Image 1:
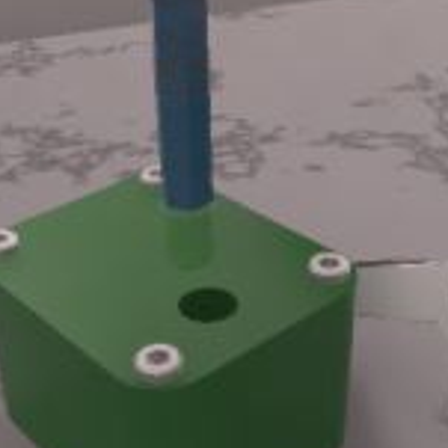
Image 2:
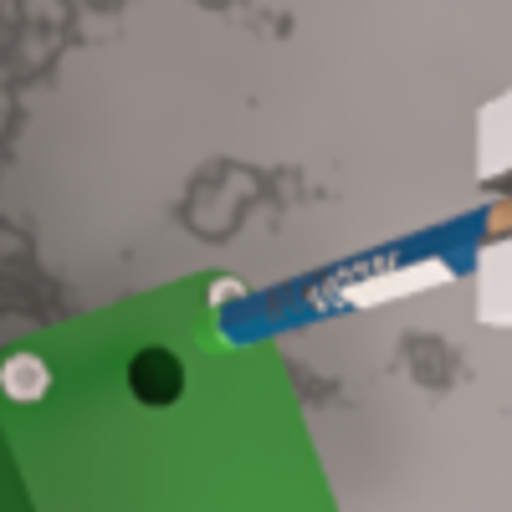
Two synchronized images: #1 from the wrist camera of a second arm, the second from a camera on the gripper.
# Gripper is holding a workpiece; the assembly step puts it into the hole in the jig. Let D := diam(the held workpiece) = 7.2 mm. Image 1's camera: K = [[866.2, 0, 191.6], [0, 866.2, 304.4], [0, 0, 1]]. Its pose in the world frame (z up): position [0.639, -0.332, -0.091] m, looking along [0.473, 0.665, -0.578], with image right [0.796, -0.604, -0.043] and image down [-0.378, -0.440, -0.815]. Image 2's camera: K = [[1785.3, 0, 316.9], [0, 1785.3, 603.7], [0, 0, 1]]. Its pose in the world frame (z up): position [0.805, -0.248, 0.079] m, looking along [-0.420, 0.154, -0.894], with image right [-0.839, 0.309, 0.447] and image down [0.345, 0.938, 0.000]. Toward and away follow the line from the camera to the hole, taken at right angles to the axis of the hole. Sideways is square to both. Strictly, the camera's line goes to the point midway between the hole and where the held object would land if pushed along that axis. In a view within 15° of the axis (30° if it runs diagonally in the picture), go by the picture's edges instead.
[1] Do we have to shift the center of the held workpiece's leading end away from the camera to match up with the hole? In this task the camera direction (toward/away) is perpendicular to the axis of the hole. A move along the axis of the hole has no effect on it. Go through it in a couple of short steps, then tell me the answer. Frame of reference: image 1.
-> Image 1: leading end at (190, 259), hole at (208, 304)
Image 2: leading end at (212, 331), hole at (156, 376)
Let g be the gap along the axis, d the offset away from image 1's camera, and s the offset to the right in image 1
s ≈ -2.2 mm
In image 1 it looks 6.3 mm out along the axis: 0.82 g + 0.58 d + 0.01 s = 6.3
In image 2 it looks -3.8 mm across the axis (down is positive): 0.82 d - 0.58 s = -3.8
Solving: g = 12.1 mm, d = -6.2 mm
Answer: yes

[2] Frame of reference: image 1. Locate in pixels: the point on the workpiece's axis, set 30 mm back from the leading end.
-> (179, 43)

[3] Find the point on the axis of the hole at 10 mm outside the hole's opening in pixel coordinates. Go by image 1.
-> (205, 248)

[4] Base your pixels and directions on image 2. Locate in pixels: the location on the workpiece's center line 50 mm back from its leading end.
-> (380, 273)

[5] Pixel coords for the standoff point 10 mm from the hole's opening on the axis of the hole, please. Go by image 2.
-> (182, 368)

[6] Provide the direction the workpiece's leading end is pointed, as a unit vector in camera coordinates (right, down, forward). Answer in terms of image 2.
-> [-0.45, 0.00, 0.89]

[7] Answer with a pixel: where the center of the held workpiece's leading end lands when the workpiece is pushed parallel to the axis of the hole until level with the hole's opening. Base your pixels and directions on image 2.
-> (180, 342)

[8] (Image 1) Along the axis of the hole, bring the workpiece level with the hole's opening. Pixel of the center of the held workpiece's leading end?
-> (194, 329)
